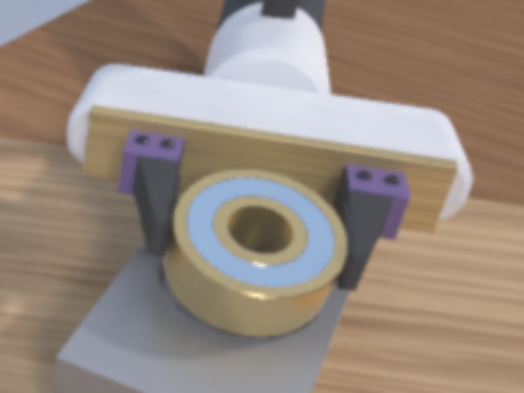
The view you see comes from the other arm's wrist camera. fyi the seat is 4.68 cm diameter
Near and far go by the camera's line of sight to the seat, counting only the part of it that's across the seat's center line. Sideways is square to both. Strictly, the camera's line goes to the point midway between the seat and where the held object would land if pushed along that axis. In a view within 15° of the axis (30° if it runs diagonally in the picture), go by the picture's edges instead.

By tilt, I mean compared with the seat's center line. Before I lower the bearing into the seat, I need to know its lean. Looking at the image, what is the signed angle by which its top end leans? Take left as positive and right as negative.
-4°
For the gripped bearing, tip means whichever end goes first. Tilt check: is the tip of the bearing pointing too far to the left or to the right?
left
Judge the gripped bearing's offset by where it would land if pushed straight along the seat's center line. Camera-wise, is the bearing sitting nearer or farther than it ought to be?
nearer
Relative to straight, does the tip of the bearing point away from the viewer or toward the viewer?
away
